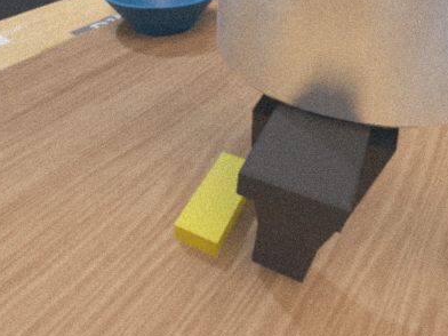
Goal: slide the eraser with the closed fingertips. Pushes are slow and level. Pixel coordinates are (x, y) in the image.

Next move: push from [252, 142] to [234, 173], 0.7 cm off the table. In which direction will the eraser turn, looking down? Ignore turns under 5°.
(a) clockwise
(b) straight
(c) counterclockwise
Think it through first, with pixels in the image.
In the image, it goes mostly down.
The center of mass is at [219, 199].
The push's line passes through the center of mass.
Pushing down, through the center of mass, slides it with almost no turn.
Answer: b
